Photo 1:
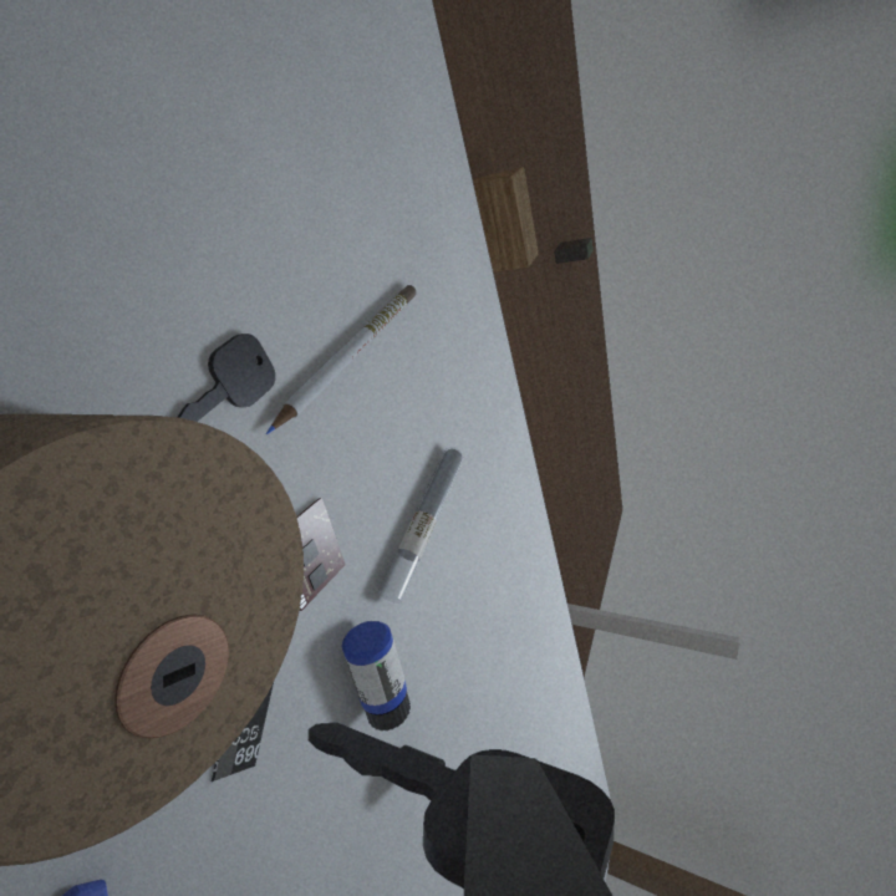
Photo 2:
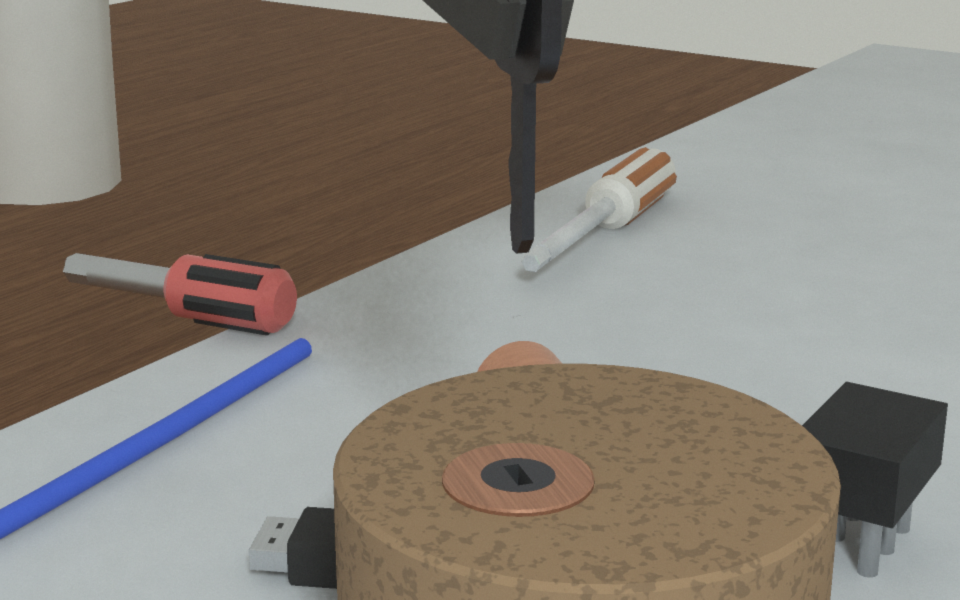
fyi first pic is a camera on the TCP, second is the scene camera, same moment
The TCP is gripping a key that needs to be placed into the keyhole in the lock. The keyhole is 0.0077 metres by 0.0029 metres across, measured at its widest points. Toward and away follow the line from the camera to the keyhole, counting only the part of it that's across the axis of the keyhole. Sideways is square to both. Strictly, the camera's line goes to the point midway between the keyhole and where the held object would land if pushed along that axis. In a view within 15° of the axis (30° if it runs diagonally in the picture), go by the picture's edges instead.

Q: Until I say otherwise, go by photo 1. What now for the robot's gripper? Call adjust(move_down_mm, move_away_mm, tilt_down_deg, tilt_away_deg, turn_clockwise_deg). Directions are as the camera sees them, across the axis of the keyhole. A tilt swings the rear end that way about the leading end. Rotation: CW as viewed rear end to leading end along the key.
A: adjust(0.0, 0.0, 0, 0, 0)
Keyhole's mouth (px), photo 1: (179, 674)
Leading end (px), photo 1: (311, 731)
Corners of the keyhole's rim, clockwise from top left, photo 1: (162, 675), (195, 662), (195, 674), (162, 688)
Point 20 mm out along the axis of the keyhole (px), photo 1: (238, 700)
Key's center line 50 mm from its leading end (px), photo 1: (579, 847)
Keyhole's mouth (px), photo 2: (518, 474)
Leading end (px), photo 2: (520, 251)
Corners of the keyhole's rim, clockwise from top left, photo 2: (502, 466), (518, 464), (533, 483), (517, 485)
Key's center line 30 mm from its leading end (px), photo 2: (522, 69)
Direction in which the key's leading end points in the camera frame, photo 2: [0.00, 0.94, 0.34]
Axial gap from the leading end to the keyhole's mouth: 41 mm
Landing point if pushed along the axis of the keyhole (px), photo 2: (518, 474)
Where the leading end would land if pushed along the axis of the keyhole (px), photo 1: (179, 674)
